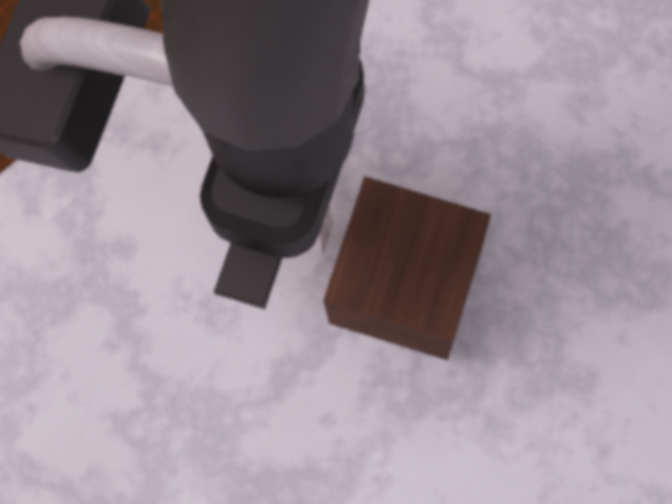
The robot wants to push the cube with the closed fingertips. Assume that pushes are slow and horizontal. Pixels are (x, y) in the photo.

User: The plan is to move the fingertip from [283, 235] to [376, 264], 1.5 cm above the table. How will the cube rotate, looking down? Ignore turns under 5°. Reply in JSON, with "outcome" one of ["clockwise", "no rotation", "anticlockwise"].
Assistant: {"outcome": "no rotation"}
